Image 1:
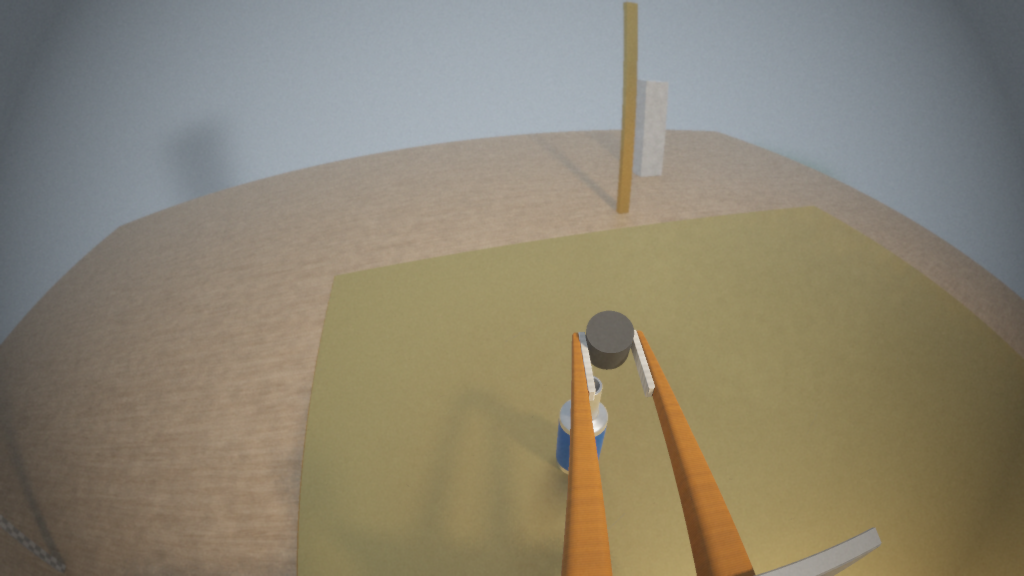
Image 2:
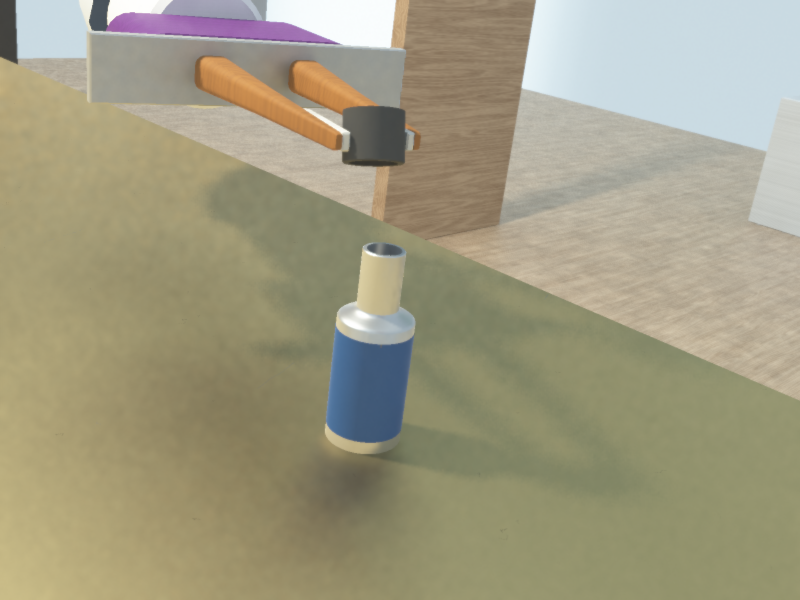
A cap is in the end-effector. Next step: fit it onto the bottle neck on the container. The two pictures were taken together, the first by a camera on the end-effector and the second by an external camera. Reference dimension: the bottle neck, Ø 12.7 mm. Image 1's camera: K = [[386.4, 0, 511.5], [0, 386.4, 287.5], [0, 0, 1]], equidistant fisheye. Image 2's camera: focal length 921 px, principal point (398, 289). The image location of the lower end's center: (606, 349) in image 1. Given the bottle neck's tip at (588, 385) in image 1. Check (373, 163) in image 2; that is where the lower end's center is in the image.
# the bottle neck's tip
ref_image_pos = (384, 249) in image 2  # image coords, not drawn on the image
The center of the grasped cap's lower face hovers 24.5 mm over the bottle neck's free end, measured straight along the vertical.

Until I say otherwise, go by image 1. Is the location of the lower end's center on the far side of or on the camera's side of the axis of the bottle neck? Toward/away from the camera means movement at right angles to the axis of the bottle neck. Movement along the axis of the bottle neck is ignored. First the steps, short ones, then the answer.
Image 1: lower end at (606, 349), bottle neck at (588, 385)
Image 2: lower end at (373, 163), bottle neck at (384, 249)
Let g be the gap along the axis, d the offset away from image 1's camera, and s the offset to the right in image 1
s ≈ 5.5 mm
In image 1 it looks 14.6 mm out along the axis: 0.68 g + 0.73 d - 0.02 s = 14.6
In image 2 it looks 23.6 mm out along the axis: 0.94 g - 0.32 d - 0.09 s = 23.6
Solving: g = 24.7 mm, d = -2.8 mm
Answer: camera's side
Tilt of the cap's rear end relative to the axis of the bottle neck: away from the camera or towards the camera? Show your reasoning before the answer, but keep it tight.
Lower end at (606, 349)
10 mm back along its center line: (609, 337)
If it were straight, that would be at (609, 329)
The difference has a component of 6.1 px towards the camera
At about 1.71 px/mm, that's 6.1 / 1.71 = 3.6 mm
Its rear end leans asin(3.6 / 10) = 21° that way, so its lower end points away from the camera
Answer: towards
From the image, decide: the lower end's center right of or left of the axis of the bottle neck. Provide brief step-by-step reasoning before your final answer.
Lower end at (606, 349), bottle neck at (588, 385)
Gap along the axis ≈ 24.5 mm
Pushed straight on, it lands at (599, 391)
Its miss has a component of 12.5 px right
Scale that way ≈ 2.28 px/mm
Offset = 12.5 / 2.28 = 5.5 mm
Answer: right
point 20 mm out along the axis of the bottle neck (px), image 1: (592, 351)
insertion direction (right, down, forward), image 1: [0.04, 0.84, 0.55]
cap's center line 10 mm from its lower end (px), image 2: (373, 127)
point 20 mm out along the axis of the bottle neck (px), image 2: (392, 182)
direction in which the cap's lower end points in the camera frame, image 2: [-0.01, 1.00, 0.02]
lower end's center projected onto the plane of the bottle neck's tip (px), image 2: (364, 245)
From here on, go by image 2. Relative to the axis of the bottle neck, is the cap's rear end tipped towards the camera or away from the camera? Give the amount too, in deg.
20° away
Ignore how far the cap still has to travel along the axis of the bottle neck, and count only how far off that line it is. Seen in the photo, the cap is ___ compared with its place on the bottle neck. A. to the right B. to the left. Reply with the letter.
B
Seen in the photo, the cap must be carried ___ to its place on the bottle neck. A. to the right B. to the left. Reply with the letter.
A
